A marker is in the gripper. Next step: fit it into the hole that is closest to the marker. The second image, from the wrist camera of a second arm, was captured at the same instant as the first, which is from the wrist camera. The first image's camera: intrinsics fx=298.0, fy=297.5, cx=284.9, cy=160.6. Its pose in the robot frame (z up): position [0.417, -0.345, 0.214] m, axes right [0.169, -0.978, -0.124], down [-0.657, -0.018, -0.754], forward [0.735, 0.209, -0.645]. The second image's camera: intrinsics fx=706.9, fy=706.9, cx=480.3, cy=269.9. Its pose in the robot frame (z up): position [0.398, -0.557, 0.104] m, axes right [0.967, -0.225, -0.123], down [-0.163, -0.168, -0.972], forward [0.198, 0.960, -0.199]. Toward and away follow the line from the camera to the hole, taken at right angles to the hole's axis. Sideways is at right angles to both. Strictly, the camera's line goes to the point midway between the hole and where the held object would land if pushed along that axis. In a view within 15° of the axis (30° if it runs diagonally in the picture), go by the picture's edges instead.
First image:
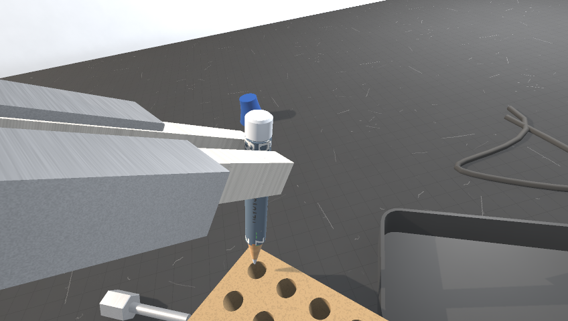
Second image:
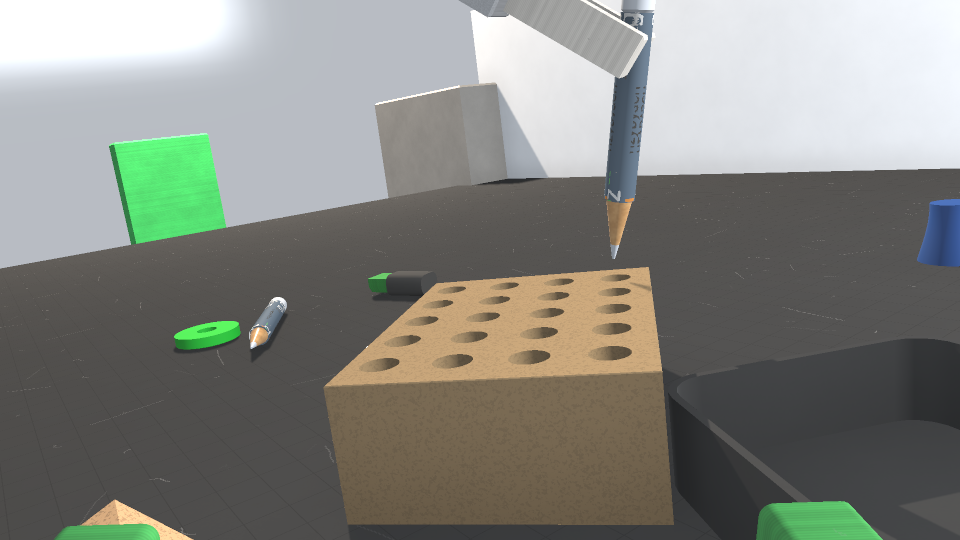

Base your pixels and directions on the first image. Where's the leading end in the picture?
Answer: x=254, y=263
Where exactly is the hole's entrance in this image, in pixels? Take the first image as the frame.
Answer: x=256, y=269
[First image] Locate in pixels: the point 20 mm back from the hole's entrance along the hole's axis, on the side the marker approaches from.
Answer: x=250, y=253
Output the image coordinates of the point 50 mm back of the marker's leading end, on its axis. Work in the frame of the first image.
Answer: x=256, y=208
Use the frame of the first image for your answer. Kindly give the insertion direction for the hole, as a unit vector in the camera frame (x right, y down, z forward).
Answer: [0.12, 0.75, 0.65]
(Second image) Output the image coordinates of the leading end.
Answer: x=613, y=258
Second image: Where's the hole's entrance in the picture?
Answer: x=615, y=277
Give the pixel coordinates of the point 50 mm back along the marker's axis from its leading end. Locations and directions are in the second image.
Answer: x=625, y=137
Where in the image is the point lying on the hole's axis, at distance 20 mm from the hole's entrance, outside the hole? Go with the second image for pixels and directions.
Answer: x=611, y=230
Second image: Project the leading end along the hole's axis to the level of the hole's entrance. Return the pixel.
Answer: x=615, y=277
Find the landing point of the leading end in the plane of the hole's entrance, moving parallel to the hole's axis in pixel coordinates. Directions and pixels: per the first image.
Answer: x=257, y=270
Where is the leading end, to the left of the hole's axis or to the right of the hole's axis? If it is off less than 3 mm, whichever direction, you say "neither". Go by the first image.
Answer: neither
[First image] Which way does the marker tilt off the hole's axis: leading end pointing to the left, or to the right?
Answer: Left
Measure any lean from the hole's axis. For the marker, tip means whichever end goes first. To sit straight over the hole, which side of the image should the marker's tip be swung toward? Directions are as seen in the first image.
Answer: Right
